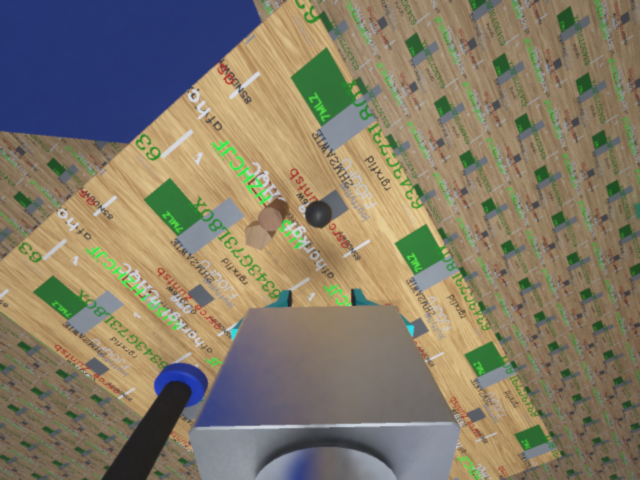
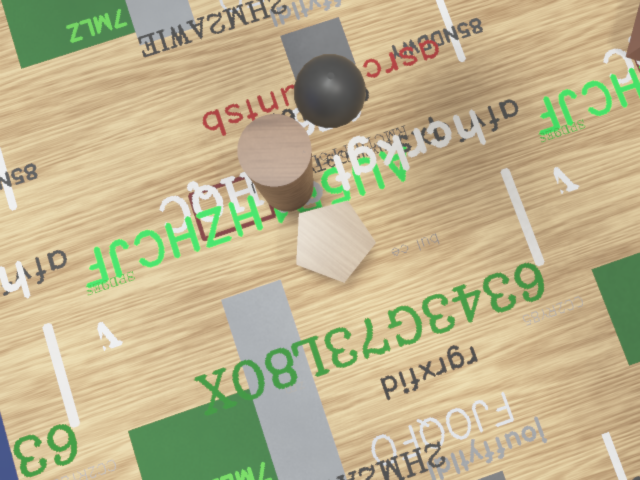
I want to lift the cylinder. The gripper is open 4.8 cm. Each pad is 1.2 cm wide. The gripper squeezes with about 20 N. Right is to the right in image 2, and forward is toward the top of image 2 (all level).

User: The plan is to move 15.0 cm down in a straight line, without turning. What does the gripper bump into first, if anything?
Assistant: Nothing
